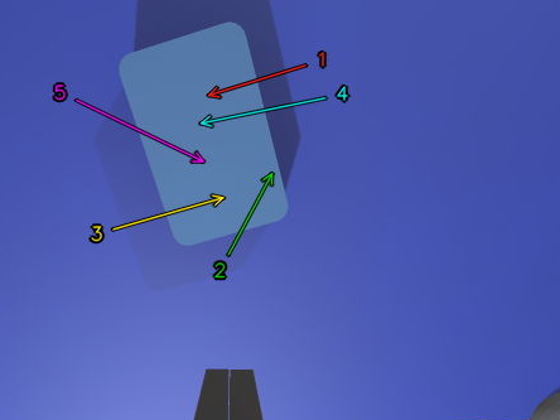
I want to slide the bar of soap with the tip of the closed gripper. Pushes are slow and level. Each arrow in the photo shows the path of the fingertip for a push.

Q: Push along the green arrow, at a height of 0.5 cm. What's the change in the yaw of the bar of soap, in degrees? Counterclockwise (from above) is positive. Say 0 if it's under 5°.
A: 27
